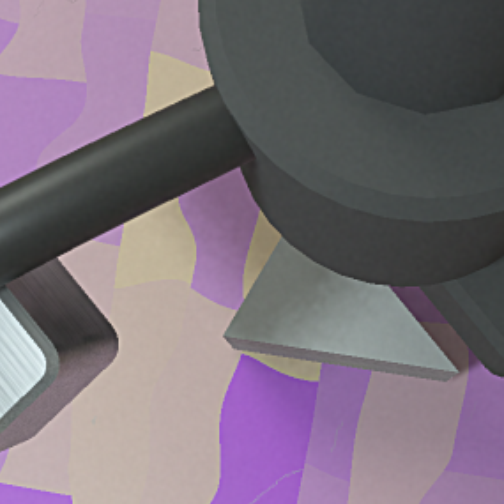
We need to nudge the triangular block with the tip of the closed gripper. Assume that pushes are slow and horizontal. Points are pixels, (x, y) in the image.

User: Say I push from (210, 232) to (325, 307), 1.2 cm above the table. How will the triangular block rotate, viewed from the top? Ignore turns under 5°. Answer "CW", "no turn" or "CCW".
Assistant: no turn
